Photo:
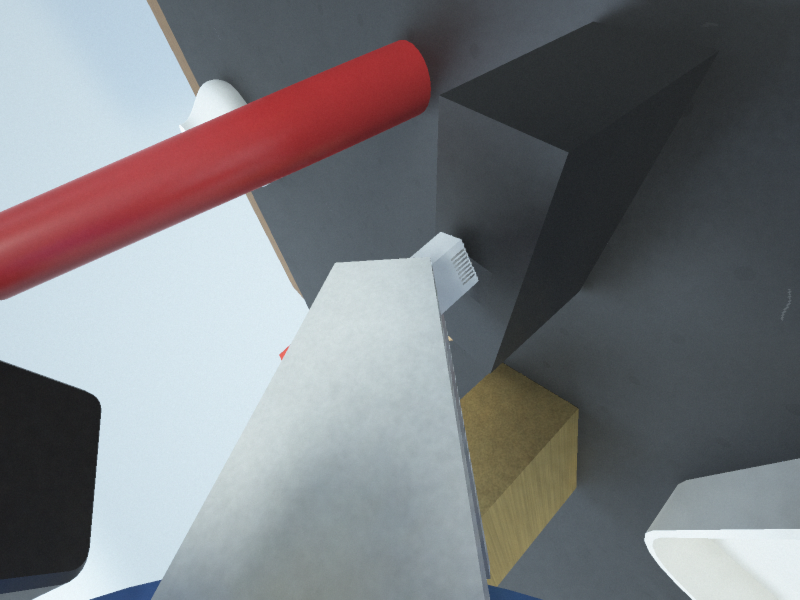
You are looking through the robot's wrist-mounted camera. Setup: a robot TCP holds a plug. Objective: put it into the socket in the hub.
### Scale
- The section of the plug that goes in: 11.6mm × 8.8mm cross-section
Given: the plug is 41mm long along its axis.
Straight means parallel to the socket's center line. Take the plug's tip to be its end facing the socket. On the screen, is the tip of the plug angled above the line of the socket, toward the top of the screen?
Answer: Yes
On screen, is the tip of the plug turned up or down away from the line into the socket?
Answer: up
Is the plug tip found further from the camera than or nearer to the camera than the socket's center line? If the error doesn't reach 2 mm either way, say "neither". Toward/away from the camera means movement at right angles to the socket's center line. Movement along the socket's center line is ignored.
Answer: Nearer
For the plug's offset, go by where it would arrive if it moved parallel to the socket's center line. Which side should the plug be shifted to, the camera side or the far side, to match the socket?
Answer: The far side, 4 mm.
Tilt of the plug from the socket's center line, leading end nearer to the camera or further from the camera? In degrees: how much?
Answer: 10 deg nearer
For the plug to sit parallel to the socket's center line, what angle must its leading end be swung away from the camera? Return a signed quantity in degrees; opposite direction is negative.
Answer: 10
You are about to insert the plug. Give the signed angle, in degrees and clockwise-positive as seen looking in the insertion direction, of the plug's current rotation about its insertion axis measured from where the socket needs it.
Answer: -22°
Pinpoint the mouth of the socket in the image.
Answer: (475, 282)
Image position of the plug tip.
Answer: (460, 255)
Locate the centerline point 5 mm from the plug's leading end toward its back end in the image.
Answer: (443, 270)
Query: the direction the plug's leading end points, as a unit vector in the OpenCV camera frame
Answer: [0.74, -0.65, 0.17]
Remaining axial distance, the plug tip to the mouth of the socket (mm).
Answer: 1 mm
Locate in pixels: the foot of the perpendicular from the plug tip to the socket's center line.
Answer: (471, 285)
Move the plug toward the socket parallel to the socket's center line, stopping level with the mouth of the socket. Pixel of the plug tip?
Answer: (465, 252)
